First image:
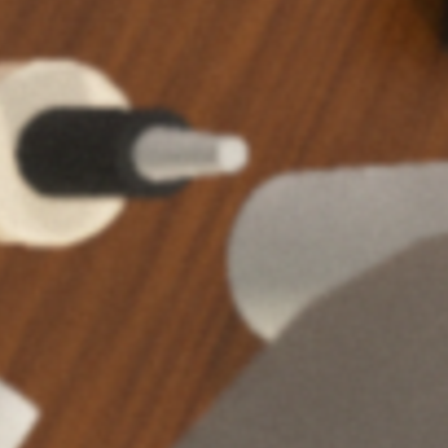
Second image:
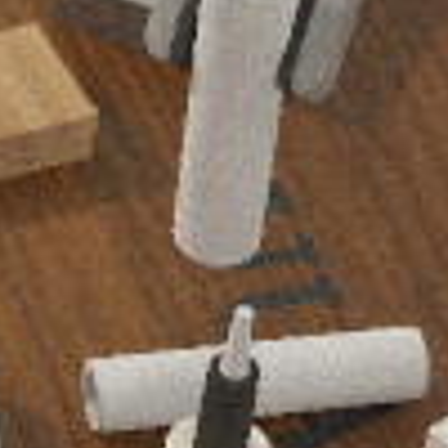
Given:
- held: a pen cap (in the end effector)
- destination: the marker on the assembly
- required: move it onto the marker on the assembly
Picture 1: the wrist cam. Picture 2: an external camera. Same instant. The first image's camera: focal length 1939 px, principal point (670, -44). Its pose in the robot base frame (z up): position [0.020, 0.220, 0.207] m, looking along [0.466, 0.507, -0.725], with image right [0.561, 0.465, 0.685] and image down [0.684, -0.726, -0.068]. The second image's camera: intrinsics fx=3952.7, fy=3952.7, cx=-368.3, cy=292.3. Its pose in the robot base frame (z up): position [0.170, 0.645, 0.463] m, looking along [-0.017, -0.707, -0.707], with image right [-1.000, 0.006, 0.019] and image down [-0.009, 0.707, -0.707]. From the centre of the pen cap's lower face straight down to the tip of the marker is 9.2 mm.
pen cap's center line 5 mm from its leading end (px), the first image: (343, 258)

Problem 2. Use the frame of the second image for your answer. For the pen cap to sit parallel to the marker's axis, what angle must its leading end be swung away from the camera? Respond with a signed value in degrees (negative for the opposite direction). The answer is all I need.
-7

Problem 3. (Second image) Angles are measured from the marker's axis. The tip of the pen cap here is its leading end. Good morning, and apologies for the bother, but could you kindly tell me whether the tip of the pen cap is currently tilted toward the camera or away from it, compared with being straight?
Away
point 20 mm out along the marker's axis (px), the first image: (392, 156)
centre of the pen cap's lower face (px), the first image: (295, 259)
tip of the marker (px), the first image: (232, 154)

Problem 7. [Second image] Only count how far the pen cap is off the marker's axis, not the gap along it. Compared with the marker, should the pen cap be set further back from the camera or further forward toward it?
Further forward
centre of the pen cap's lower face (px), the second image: (217, 234)
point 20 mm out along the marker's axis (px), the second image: (263, 206)
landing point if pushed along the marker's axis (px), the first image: (226, 253)
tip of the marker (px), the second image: (244, 312)

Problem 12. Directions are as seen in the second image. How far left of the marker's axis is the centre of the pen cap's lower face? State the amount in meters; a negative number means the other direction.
0.005
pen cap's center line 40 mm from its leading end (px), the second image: (243, 36)
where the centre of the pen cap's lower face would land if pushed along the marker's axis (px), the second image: (208, 282)
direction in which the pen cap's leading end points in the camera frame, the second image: [0.03, 0.62, 0.78]
